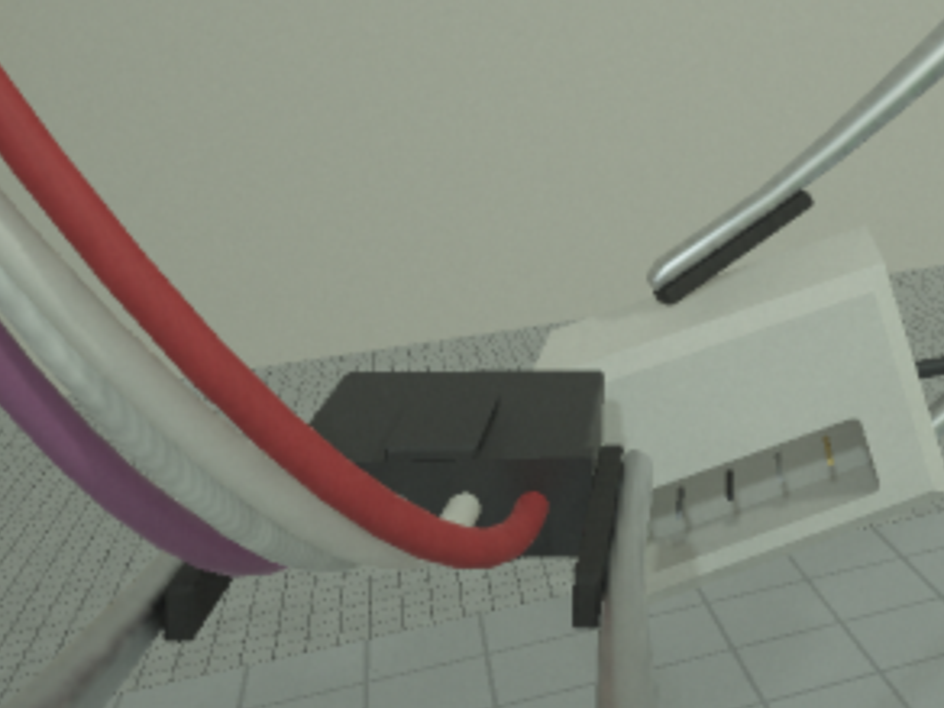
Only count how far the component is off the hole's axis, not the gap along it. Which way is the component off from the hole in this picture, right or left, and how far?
Left, 31.9 mm
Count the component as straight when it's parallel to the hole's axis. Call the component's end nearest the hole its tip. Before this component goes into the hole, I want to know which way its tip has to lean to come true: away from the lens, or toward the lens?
Away from the lens
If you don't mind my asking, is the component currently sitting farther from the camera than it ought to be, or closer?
closer
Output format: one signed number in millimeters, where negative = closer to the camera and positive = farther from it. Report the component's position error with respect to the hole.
-6.6
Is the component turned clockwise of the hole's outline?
Yes.
